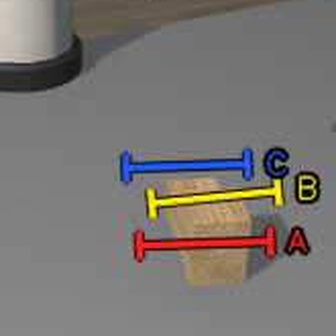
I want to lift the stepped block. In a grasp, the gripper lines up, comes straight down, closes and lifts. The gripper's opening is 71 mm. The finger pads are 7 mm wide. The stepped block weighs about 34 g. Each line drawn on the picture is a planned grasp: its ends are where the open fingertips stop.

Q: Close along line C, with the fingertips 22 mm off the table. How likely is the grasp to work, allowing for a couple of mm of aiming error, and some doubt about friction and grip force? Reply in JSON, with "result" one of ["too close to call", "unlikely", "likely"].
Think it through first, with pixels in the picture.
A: Open fingertips: (126, 167) and (247, 164)
Way in: clear.
Between the pads: nothing. They close 47 mm to the side of it.
Answer: {"result": "unlikely"}
